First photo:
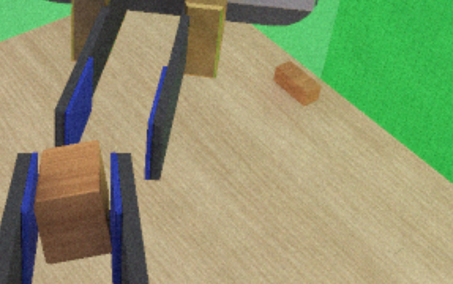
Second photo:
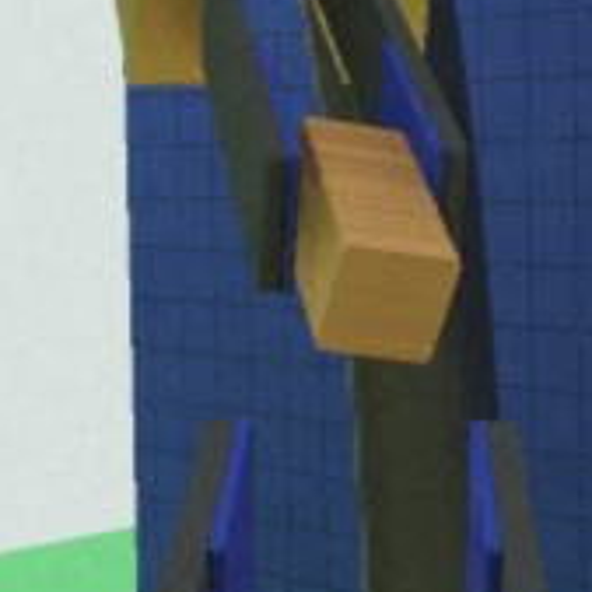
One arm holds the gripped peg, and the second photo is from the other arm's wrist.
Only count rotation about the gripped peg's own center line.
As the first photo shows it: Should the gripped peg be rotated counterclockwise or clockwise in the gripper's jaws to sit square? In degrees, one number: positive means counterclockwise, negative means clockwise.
-11
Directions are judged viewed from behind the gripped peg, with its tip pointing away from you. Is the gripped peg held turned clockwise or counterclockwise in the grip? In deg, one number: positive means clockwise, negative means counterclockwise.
-11
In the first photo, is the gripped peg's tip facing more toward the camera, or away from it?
away
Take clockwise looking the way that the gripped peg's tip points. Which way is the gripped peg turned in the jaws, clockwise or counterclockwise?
counterclockwise
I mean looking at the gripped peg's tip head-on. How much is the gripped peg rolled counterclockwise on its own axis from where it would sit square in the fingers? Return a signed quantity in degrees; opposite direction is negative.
-11
